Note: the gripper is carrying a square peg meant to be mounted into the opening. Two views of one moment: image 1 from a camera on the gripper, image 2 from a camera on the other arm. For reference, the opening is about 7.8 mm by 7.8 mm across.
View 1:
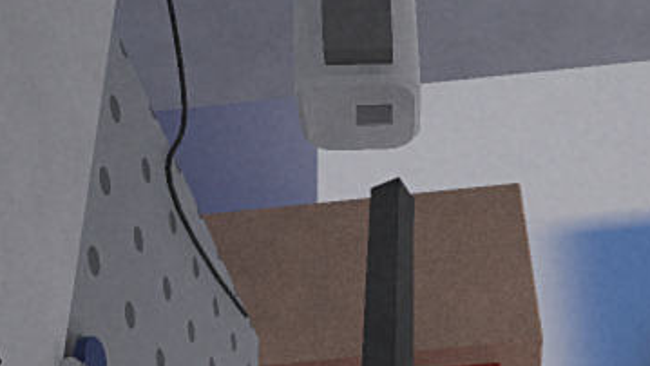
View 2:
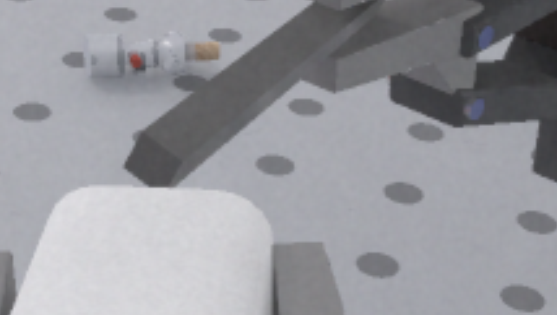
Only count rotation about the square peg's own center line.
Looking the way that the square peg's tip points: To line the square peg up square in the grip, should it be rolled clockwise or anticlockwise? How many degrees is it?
Clockwise, 26.1°
